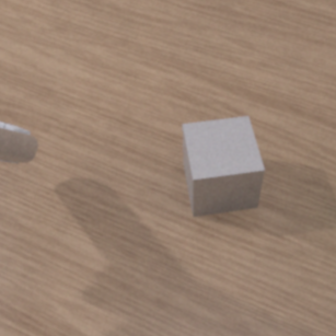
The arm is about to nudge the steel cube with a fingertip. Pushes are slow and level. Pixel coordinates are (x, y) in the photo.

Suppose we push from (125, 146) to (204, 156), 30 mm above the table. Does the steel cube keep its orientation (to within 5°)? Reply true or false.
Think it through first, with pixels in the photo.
In the photo, it goes mostly right.
The center of mass is at (220, 166). Projected to the push's height, it's at (221, 157).
The push's line passes through the center of mass.
Pushing right, through the center of mass, slides it with almost no turn.
Answer: true
